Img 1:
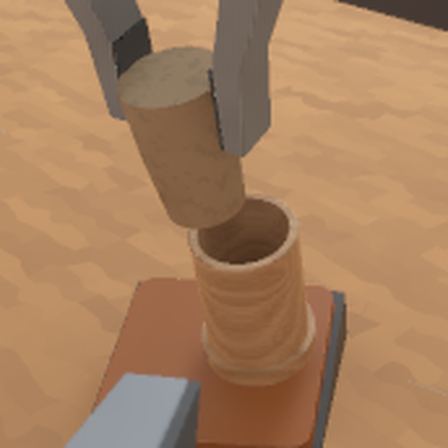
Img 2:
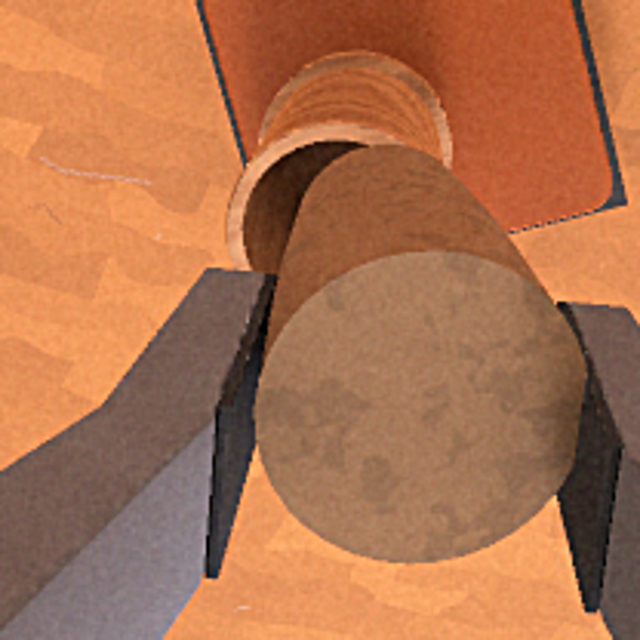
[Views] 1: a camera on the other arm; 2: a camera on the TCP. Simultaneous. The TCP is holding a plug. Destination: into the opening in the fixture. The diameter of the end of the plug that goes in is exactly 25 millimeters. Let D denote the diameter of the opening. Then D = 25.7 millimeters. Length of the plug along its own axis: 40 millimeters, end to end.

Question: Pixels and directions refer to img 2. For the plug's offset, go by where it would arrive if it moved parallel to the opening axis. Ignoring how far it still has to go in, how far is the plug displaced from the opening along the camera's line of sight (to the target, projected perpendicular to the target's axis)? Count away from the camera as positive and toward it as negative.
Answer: -6 mm

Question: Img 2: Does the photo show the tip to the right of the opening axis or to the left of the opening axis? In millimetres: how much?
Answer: 6 mm right

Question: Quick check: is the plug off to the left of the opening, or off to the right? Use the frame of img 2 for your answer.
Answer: It's off to the right.

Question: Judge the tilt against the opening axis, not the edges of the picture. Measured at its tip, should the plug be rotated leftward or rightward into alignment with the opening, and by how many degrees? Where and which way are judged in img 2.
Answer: Rightward, 6°

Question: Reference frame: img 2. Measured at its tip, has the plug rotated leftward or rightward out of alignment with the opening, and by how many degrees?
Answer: Leftward, 6°
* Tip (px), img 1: (206, 201)
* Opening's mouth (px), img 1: (243, 230)
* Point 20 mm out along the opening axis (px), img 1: (235, 175)
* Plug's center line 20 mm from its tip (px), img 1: (189, 141)
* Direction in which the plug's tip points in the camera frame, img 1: [0.13, 0.80, 0.59]
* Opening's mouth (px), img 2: (337, 232)
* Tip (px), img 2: (385, 230)
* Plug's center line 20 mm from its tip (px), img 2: (400, 301)
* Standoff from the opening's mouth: 13 mm
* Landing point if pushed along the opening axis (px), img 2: (387, 195)
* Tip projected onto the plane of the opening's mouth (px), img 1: (212, 237)
